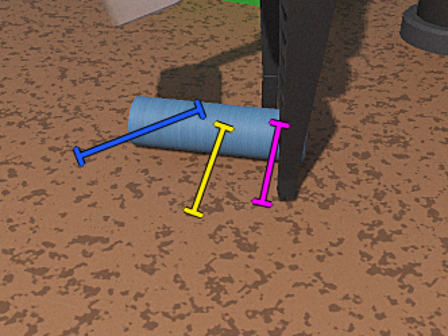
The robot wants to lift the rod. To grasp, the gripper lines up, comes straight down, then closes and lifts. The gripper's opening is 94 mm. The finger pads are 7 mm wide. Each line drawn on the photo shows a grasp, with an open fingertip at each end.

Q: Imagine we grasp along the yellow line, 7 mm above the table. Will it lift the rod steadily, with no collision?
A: Yes
